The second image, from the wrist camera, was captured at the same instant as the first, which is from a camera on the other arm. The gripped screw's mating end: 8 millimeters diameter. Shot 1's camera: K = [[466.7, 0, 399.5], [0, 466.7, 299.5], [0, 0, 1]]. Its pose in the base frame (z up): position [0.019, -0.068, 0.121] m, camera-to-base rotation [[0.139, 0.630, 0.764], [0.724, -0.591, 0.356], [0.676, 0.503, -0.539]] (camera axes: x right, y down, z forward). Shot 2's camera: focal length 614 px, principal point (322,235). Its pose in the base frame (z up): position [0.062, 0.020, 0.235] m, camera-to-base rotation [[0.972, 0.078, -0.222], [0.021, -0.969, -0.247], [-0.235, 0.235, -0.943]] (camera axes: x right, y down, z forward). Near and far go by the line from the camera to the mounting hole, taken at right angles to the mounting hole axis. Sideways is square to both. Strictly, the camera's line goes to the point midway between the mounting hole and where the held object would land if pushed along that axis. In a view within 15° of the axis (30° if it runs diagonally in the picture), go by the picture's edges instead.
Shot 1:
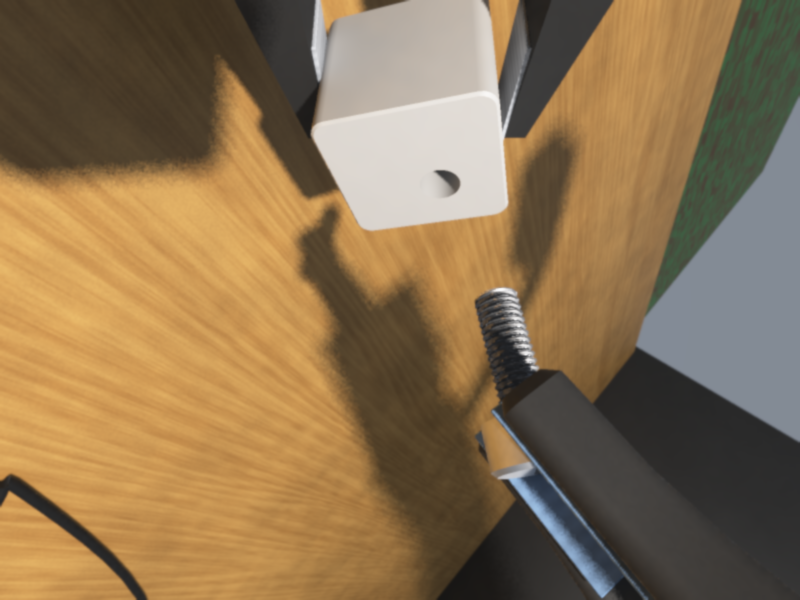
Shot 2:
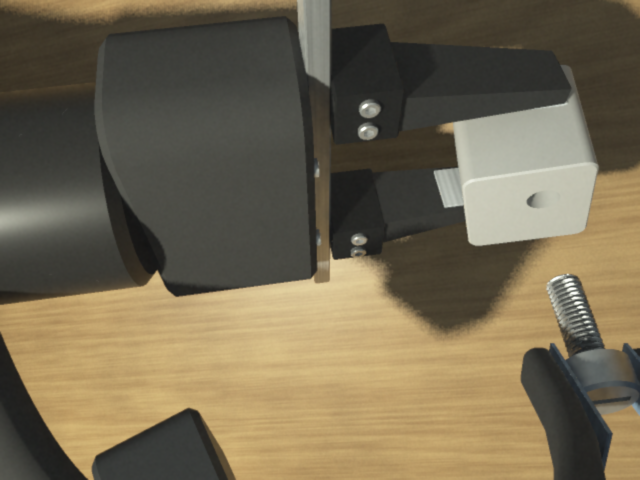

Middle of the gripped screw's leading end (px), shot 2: (562,283)
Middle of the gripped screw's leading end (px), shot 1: (494,297)
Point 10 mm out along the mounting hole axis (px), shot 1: (440,220)
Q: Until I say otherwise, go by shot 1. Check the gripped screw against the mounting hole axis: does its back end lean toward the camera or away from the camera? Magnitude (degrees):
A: Away, 3°
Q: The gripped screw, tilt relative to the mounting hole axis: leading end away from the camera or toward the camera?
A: Toward
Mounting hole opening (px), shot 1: (440,184)
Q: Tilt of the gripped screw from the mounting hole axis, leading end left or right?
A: Left
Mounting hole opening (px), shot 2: (543,199)
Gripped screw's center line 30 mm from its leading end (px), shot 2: (603,401)
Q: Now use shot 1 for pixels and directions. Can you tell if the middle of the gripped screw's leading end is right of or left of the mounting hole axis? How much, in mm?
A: Right, 9.9 mm
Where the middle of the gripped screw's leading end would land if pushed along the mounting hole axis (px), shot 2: (540,179)
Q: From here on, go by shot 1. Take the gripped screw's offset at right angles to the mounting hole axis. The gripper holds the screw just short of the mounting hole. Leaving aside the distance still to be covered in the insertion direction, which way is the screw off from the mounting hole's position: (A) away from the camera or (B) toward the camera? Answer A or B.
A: B
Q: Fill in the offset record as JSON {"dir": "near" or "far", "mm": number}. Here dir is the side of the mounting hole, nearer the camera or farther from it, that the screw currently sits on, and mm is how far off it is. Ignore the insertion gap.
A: {"dir": "near", "mm": 2.2}
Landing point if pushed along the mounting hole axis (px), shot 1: (485,173)
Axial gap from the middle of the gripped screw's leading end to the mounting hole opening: 30.0 mm
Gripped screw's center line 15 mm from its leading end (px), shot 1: (516,376)
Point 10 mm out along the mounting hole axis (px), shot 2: (550,230)
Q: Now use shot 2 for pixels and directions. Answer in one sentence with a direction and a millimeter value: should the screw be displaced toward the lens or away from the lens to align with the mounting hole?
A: It should be displaced 10.1 mm away from the lens.
